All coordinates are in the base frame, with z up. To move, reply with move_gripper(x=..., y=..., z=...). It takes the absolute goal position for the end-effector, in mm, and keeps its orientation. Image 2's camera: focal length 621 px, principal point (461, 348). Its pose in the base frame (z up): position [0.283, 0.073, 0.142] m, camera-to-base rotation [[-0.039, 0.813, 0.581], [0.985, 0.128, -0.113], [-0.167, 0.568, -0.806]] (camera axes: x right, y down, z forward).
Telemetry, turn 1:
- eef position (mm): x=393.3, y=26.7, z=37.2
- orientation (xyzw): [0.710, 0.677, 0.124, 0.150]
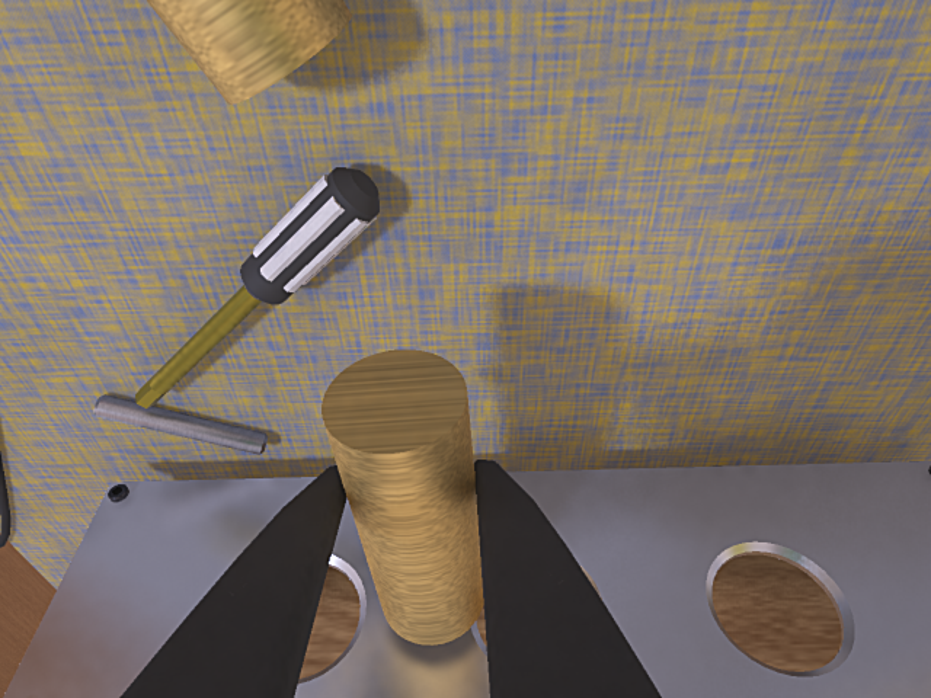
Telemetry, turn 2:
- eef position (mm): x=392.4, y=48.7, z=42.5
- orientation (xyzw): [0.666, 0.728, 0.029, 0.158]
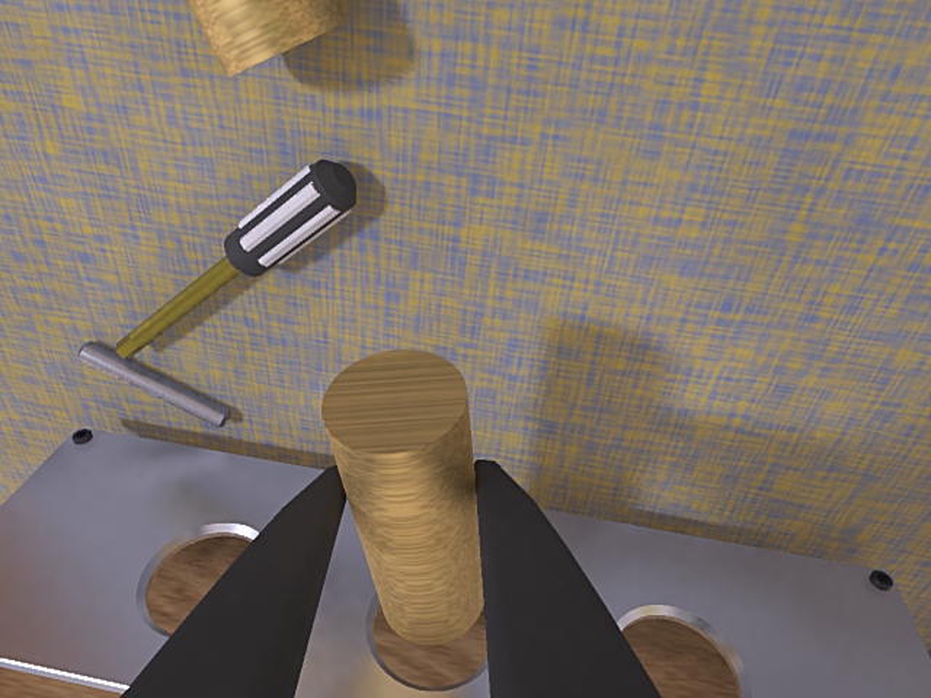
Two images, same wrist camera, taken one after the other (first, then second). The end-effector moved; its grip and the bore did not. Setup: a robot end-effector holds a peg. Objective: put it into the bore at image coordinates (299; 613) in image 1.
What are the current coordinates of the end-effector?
x=392.4, y=48.7, z=42.5

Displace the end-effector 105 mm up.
move_gripper(x=392.4, y=48.7, z=147.5)

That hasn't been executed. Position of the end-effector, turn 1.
x=393.3, y=26.7, z=37.2
